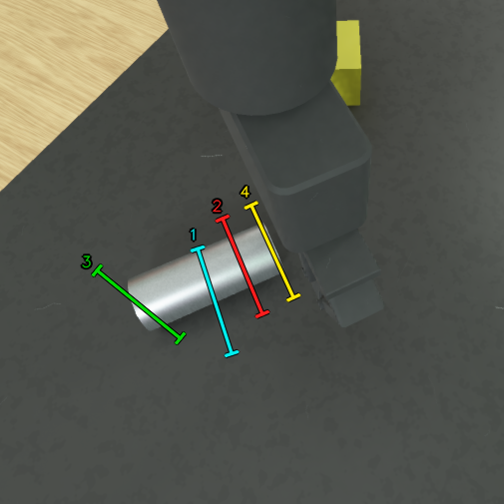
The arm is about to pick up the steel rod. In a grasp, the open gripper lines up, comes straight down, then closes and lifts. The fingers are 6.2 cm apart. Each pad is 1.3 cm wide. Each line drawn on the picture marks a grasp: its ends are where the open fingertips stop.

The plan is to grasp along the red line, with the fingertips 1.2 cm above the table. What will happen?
It's held firmly, and lifts cleanly.
